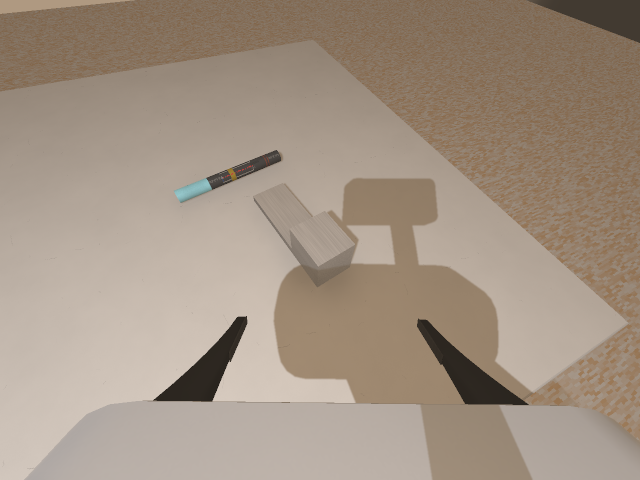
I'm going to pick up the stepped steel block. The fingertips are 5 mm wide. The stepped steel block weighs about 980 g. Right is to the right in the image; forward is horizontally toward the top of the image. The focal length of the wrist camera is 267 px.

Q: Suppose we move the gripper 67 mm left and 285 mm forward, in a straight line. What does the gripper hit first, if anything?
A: Nothing

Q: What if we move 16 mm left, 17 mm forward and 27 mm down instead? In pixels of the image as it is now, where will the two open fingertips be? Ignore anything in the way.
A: (234, 306) and (373, 309)

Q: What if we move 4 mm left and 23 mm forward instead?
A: (246, 279) and (401, 282)

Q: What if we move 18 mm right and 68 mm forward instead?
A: (290, 216) and (422, 219)

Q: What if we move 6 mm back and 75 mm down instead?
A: (266, 359) and (385, 360)

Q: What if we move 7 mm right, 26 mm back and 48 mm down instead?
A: (267, 387) and (411, 389)

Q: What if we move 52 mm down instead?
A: (262, 343) and (392, 345)

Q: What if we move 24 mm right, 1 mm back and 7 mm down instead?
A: (294, 325) and (456, 328)

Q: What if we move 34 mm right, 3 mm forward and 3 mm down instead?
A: (314, 316) and (477, 319)
